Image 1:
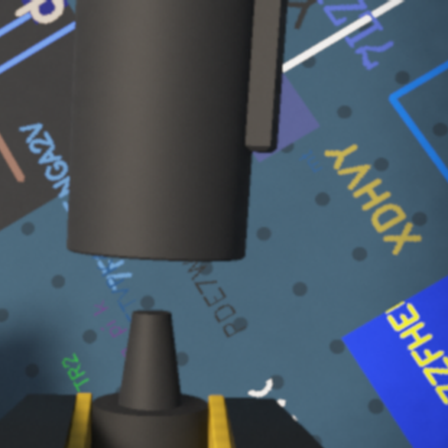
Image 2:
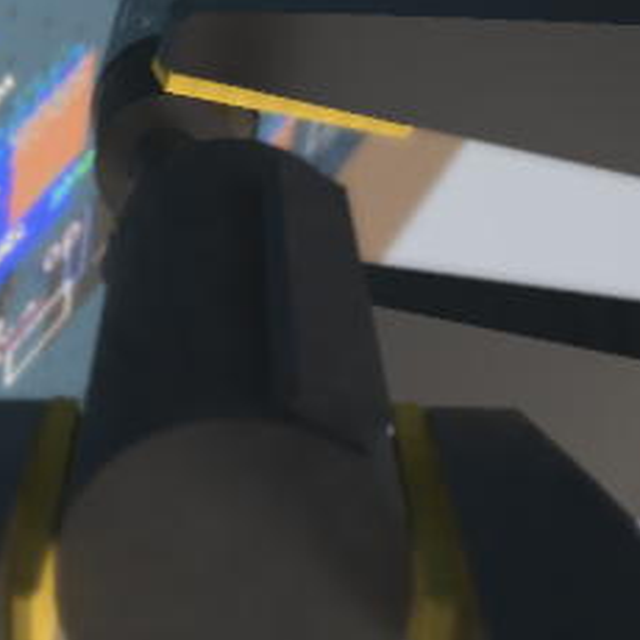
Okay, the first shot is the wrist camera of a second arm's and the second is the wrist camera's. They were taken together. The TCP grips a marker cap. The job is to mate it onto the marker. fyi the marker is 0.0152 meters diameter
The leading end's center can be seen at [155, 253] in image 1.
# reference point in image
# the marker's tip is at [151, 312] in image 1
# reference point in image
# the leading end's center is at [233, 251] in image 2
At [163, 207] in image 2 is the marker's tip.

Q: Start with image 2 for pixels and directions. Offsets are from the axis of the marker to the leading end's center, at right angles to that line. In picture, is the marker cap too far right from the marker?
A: Yes

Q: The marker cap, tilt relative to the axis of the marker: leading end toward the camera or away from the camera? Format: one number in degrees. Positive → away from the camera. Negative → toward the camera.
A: 2.0

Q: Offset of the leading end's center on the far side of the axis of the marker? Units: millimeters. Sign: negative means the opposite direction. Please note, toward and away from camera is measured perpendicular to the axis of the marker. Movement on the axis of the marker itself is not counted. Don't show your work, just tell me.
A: 0.8

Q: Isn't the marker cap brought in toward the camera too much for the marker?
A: No
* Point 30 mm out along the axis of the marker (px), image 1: [156, 43]
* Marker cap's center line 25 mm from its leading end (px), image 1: [168, 13]
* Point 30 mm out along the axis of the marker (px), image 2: [144, 347]
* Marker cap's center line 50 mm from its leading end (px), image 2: [233, 533]
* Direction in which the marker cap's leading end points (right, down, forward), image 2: [0.02, -0.35, 0.94]
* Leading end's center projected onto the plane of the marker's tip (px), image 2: [234, 221]
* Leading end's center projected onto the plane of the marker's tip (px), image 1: [154, 319]
